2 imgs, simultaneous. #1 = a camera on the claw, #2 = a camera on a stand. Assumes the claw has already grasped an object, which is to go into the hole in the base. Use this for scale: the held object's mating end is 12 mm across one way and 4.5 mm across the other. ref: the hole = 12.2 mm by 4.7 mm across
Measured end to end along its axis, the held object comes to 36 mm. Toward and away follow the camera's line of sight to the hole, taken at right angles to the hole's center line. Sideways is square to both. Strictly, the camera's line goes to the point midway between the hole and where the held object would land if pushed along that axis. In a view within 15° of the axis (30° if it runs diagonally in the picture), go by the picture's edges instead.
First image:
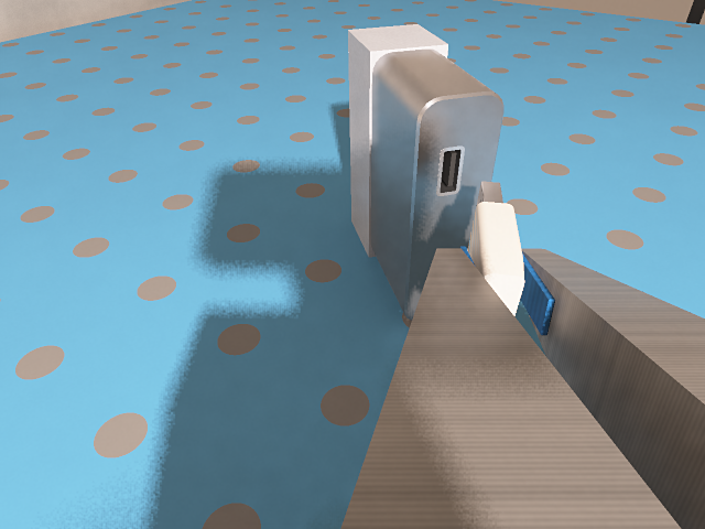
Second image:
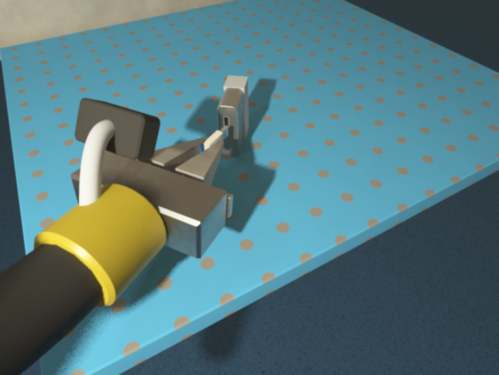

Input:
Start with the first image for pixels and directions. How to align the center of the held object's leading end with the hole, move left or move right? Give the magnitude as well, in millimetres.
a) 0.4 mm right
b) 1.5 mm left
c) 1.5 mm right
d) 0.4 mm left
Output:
b

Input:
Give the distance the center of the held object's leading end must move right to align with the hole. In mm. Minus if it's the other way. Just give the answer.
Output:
-1.5

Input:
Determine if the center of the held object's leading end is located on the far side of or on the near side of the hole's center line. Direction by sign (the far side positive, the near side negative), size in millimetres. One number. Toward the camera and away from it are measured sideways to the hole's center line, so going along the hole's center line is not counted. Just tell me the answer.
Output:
3.4

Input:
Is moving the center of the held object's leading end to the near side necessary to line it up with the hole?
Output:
yes

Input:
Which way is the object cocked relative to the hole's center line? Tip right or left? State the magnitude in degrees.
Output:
right, 17.7°

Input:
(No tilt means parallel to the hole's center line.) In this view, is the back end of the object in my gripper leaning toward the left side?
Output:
Yes
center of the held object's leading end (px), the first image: x=486, y=202
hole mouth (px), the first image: x=450, y=171
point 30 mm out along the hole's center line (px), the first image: x=505, y=234
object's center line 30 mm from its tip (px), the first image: x=495, y=283
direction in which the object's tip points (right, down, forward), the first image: [0.15, -0.63, 0.77]
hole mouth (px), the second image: x=226, y=121
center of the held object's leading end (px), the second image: x=226, y=130
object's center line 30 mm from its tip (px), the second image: x=210, y=145
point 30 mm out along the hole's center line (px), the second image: x=220, y=137
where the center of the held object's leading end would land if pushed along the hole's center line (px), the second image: x=229, y=122
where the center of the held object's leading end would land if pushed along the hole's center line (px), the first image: x=461, y=175
